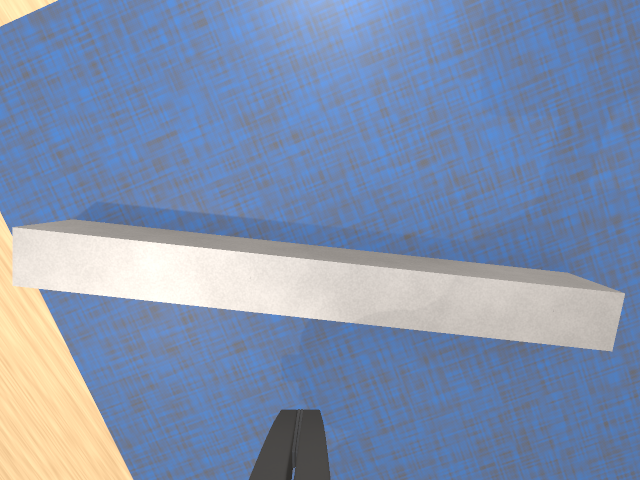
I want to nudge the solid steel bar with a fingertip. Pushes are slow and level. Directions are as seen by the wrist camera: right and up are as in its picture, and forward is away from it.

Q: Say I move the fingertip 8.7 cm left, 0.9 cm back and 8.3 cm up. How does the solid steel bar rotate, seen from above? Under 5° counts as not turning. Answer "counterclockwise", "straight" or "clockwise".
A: clockwise

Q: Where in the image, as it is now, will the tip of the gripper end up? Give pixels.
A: (75, 215)

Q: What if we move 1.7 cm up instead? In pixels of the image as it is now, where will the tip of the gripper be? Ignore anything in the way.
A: (300, 375)
